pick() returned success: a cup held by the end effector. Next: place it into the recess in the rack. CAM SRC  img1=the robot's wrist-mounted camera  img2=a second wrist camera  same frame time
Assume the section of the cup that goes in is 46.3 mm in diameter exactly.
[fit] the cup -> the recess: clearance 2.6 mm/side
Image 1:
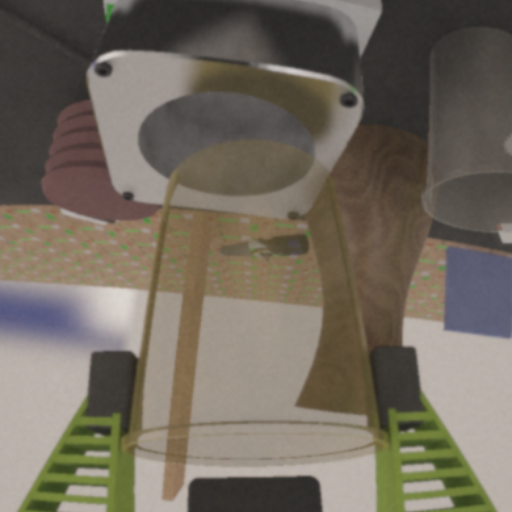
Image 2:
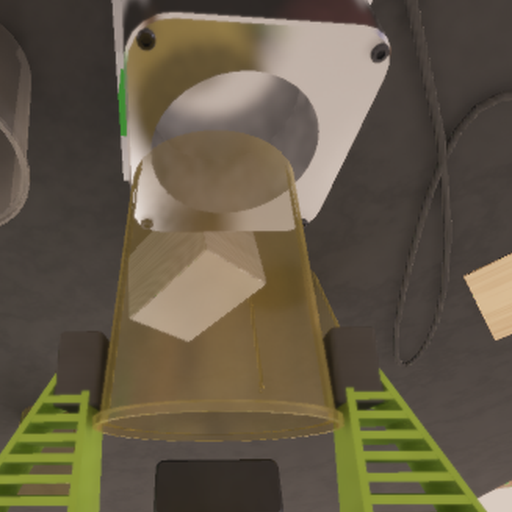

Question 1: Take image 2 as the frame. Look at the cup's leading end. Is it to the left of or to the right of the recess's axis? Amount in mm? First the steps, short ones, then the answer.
Leading end at (213, 191), recess at (234, 154)
Gap along the axis ≈ 15.2 mm
Pushed straight in, it lands at (207, 155)
Its miss has a component of 26.8 px to the left
Scale that way ≈ 3.28 px/mm
Offset = 26.8 / 3.28 = 8.2 mm
=> Left, 8.2 mm
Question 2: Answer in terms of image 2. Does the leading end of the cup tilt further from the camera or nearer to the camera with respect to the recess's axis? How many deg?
Nearer, 7°
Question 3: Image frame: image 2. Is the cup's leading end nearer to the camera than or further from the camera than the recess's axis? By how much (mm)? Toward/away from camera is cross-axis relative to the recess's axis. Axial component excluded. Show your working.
Image 2: leading end at (213, 191), recess at (234, 154)
Image 1: leading end at (250, 198), recess at (225, 151)
Let g be the gap along the axis, d the offset away from image 2's camera, and s the offset to the right in image 2
s ≈ -8.2 mm
In image 2 it looks 8.4 mm out along the axis: 0.66 g + 0.75 d + 0.03 s = 8.4
In image 1 it looks 12.1 mm out along the axis: 0.81 g - 0.56 d + 0.16 s = 12.1
Solving: g = 15.2 mm, d = -1.9 mm
=> Nearer, 1.9 mm
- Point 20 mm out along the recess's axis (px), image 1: (218, 210)
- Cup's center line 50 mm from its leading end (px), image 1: (253, 375)
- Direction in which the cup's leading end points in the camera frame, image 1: [-0.01, -0.94, 0.33]
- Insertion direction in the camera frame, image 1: [0.09, -0.98, 0.20]
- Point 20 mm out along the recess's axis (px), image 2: (243, 202)
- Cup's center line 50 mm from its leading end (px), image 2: (215, 357)
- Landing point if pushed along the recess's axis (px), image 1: (254, 154)
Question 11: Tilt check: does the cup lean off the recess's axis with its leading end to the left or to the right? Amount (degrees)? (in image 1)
Left, 5°
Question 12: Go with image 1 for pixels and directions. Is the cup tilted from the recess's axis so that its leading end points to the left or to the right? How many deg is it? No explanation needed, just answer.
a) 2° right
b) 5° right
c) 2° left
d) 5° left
d
